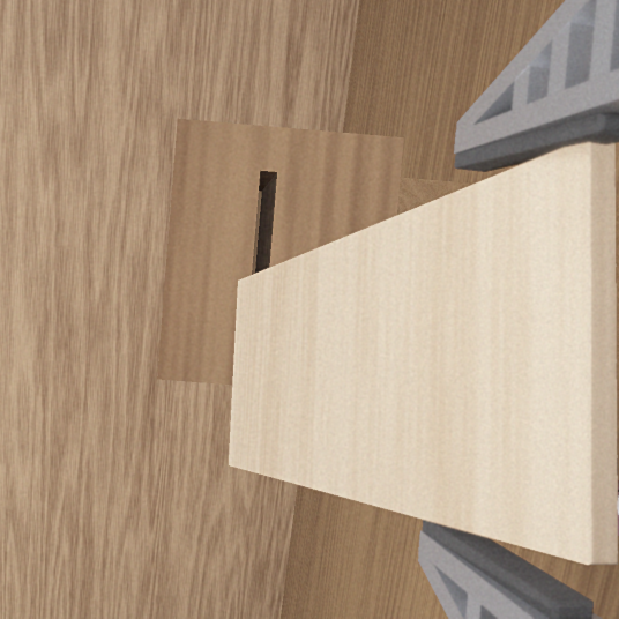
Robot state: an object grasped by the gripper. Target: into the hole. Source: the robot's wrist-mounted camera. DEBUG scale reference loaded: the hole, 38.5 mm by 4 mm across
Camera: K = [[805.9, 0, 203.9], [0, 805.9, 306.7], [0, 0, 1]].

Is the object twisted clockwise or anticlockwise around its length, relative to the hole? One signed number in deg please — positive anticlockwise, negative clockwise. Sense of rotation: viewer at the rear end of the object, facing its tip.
0
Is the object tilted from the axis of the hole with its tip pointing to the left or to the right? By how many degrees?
15° left
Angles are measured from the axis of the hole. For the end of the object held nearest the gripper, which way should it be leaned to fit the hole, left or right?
left
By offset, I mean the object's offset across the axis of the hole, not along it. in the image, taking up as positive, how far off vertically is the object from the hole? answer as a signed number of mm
-24.9 mm
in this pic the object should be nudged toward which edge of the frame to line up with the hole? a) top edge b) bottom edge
a
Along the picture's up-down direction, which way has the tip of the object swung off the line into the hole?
Downward
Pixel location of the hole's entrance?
[262, 254]
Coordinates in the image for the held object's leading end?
[240, 372]
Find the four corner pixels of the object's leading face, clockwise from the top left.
[237, 280], [251, 282], [242, 465], [228, 465]
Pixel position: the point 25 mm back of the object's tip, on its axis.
[286, 368]
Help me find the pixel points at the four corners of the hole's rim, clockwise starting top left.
[260, 170], [277, 172], [263, 336], [246, 335]
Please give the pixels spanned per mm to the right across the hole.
4.3
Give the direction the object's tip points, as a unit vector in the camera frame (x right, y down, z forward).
[-0.28, 0.10, 0.95]
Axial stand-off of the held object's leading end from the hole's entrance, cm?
Can't tell exactly when looking along the axis: about 1.10 to 3.10 cm. A look from the side would help.
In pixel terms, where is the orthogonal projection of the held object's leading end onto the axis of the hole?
[272, 250]
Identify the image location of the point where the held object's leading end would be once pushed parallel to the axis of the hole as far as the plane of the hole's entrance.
[233, 360]
